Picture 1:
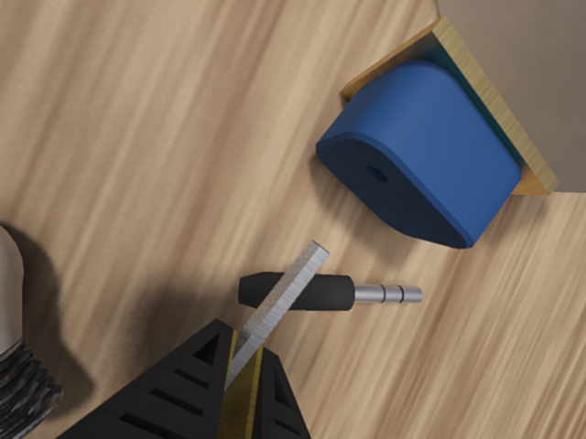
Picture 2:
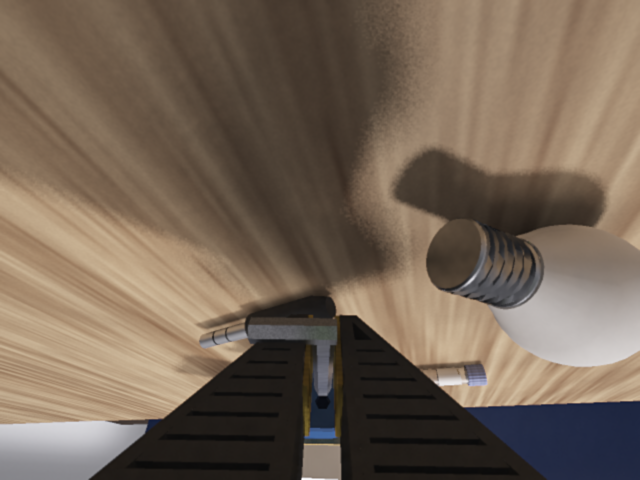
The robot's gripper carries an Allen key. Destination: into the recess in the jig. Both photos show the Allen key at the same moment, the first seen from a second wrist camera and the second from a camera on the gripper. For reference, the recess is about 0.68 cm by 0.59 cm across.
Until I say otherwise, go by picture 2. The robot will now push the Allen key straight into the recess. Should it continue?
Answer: Yes. It's lined up and straight, so slide it straight in.

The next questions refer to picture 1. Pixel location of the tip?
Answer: (321, 246)

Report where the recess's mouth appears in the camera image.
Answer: (376, 174)

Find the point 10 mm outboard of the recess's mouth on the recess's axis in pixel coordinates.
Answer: (352, 206)

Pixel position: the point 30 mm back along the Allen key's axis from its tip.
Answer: (242, 348)

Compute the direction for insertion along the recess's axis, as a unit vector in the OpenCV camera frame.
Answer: [0.61, -0.79, 0.07]

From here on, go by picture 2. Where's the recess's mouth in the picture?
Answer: (322, 401)

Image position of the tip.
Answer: (322, 387)

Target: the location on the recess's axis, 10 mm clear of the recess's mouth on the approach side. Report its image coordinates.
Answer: (322, 395)

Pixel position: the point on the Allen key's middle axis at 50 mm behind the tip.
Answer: (323, 334)

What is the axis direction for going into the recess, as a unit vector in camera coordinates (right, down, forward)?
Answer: [0.00, 0.62, 0.79]

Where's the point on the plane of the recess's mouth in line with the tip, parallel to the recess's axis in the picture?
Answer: (322, 401)

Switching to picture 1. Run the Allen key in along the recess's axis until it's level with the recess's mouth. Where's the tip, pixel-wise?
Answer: (376, 174)
